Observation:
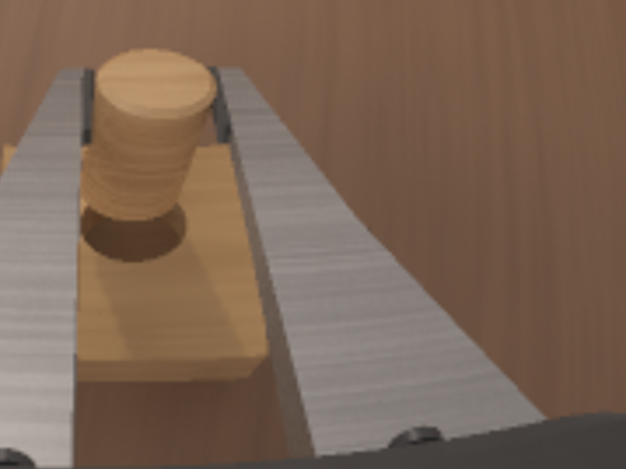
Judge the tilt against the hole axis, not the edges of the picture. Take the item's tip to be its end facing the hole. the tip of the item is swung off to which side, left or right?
left
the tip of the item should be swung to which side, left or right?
right
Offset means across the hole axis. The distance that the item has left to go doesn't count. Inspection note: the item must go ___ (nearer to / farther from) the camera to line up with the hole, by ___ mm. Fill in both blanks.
Nearer to, 4.3 mm
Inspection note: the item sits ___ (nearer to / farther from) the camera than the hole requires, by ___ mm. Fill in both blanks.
Farther from, 4.3 mm
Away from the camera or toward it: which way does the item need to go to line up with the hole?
toward
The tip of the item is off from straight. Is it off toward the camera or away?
toward
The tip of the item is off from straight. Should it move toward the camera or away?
away
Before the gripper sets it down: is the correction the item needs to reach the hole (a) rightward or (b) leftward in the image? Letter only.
a
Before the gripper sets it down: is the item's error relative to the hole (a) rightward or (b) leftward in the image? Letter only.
b
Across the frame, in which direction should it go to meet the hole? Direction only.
right
